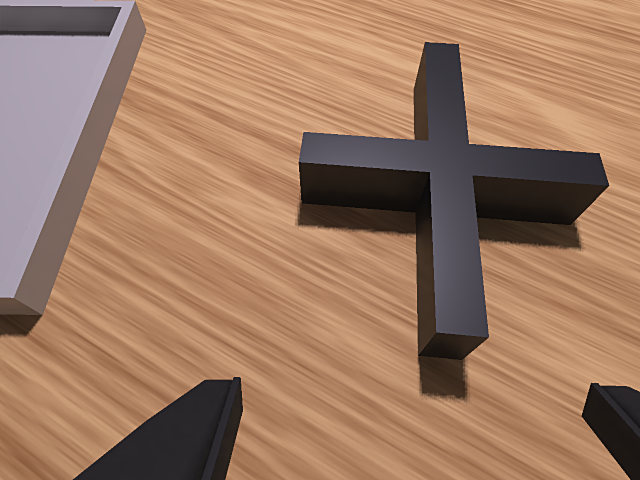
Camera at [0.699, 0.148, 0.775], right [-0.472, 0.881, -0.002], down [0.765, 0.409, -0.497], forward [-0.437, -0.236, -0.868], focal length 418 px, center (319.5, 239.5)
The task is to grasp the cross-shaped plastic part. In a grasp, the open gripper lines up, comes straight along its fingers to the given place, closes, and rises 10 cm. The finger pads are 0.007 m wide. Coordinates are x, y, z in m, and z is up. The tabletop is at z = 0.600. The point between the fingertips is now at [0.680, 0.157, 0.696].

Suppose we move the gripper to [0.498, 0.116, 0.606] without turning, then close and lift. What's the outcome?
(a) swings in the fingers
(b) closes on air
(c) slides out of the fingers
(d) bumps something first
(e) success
e

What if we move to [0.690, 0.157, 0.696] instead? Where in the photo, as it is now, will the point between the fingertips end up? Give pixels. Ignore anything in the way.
[390, 452]

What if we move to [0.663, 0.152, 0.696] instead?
[424, 304]

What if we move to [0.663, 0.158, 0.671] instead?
[425, 352]
